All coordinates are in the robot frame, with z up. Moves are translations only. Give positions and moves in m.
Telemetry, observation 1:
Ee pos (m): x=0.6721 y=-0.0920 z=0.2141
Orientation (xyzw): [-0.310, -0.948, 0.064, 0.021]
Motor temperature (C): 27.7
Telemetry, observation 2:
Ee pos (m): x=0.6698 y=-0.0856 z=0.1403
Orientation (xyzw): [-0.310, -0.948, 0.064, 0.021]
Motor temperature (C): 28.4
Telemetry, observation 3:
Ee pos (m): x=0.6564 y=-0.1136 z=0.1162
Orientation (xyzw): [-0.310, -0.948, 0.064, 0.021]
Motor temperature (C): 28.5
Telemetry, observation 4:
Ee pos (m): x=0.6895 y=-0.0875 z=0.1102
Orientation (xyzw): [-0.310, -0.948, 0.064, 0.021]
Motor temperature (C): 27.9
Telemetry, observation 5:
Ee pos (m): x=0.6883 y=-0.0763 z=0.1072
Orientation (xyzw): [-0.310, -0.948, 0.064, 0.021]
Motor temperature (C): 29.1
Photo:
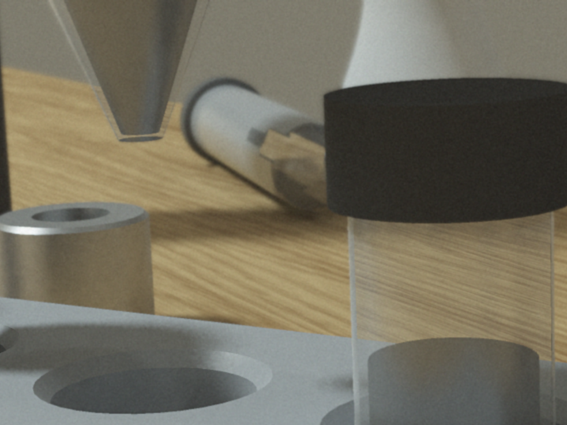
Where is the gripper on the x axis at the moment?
0.6883 m
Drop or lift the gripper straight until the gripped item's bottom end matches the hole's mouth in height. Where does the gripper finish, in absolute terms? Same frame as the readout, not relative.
x=0.6883 y=-0.0763 z=0.0773
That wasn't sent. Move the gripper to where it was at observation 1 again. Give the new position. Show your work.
Now at x=0.6883 y=-0.0763 z=0.1072
Move by x=-0.0162 y=-0.0157 z=0.1069
x: 0.6883 - 0.0162 = 0.6721
y: -0.0763 - 0.0157 = -0.0920
z: 0.1072 + 0.1069 = 0.2141
So: x=0.6721 y=-0.0920 z=0.2141
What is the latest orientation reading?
[-0.310, -0.948, 0.064, 0.021]
